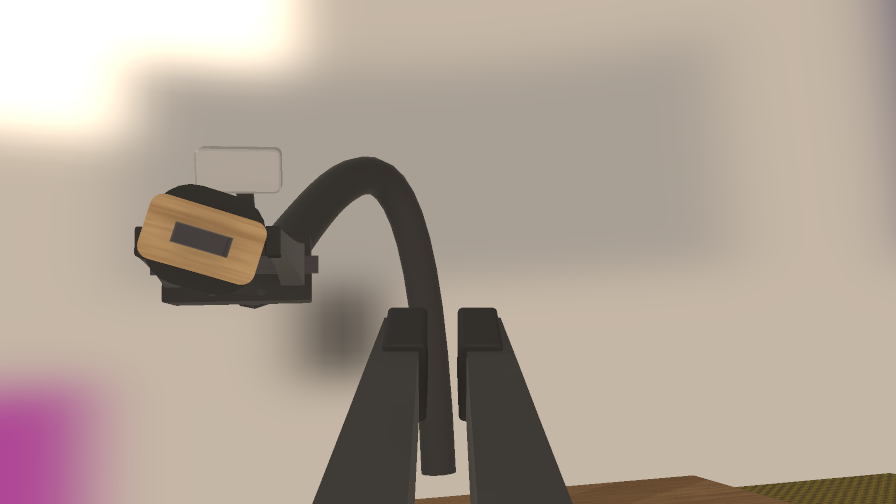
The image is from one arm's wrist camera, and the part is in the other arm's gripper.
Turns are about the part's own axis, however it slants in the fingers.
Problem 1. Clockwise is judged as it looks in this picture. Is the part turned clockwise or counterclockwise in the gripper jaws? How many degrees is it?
Clockwise, 17.6°

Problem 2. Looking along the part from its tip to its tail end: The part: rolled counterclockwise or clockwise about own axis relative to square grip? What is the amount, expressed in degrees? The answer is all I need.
Clockwise, 17.6°

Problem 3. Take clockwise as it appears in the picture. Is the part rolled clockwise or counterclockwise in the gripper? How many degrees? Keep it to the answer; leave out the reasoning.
Clockwise, 17.6°

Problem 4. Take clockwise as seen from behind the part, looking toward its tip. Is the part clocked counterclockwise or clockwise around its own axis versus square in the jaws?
Counterclockwise
